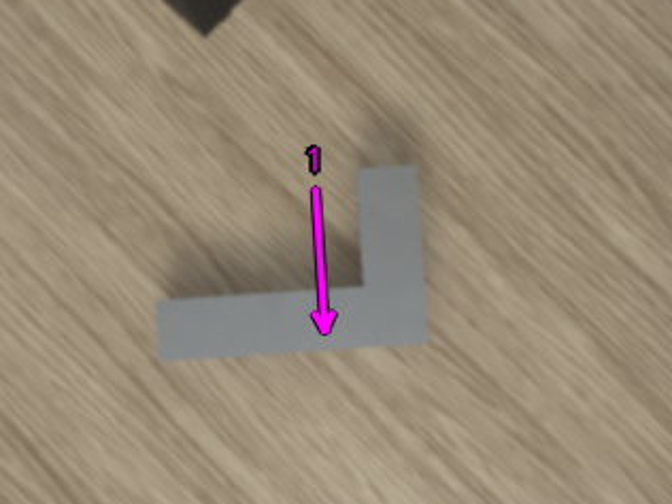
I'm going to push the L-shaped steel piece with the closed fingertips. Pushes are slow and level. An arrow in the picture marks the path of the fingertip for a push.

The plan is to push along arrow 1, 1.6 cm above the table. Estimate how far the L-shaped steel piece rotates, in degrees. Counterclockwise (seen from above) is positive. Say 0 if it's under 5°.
0

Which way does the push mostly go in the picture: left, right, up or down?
down

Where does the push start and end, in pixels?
From (315, 189) to (324, 330)
